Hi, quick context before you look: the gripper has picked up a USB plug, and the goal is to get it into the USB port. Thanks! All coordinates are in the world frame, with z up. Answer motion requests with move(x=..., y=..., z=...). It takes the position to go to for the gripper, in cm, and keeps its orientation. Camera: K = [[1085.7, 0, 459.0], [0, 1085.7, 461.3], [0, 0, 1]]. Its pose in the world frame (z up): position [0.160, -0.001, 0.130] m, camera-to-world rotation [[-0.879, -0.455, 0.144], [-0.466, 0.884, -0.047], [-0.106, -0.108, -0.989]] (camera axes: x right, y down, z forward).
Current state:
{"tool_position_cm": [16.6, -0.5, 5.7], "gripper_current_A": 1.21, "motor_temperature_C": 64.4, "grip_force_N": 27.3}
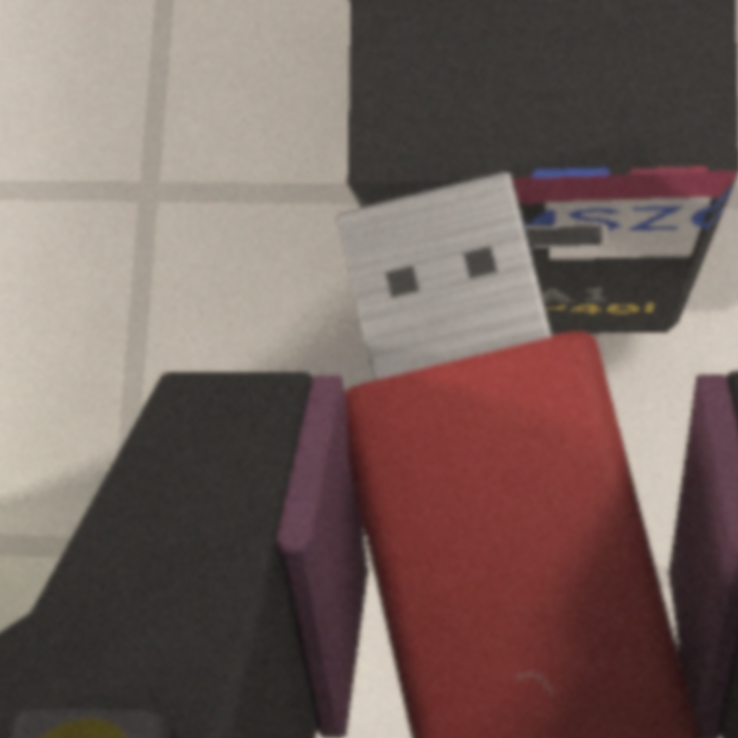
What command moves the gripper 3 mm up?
move(x=16.6, y=-0.5, z=6.0)

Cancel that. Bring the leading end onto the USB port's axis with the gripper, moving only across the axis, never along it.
move(x=16.0, y=-0.8, z=4.1)
